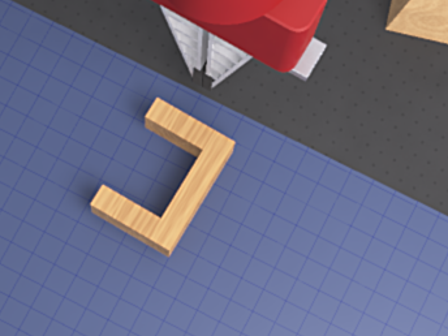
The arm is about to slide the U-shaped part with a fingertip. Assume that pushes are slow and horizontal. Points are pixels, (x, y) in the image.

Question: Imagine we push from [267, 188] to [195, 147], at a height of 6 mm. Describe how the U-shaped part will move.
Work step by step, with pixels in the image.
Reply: In the image, it goes mostly left.
The center of mass is at [171, 182].
The push's line passes above the center of mass.
Pushing left, above the center of mass, turns it counterclockwise.
Answer: It slides, and turns counterclockwise by about 30° (seen from above).
